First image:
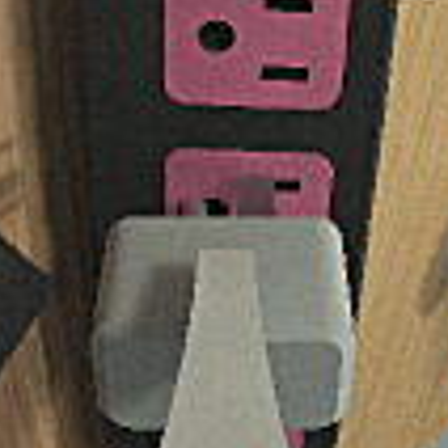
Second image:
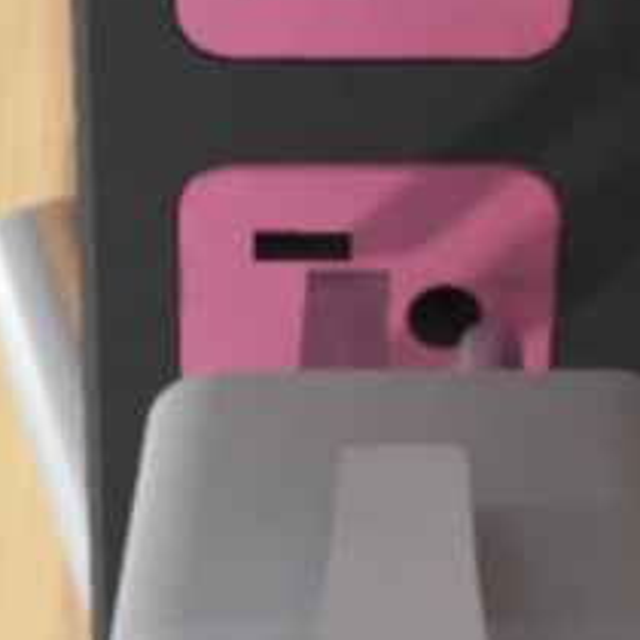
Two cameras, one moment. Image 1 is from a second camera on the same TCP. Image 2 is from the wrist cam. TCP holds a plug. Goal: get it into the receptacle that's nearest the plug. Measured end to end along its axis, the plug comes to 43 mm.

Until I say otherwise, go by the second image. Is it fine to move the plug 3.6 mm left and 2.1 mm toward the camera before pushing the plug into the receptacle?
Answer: Not yet. Swing the plug's back end 2° right, pivoting on its tip. Then make that move, and guide it straight in.
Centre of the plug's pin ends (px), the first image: [225, 206]
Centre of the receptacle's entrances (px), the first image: [246, 212]
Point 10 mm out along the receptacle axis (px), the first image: [244, 250]
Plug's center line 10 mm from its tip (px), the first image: [224, 242]
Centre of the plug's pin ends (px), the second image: [416, 343]
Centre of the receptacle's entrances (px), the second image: [368, 317]
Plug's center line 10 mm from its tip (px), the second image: [415, 429]
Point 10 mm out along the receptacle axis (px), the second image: [370, 398]
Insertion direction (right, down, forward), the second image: [-0.04, -0.36, 0.93]
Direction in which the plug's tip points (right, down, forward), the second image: [0.00, -0.39, 0.92]
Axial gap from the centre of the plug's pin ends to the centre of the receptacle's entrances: 0.7 mm
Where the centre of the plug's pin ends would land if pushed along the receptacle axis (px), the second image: [415, 337]
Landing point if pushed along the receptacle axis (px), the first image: [225, 203]
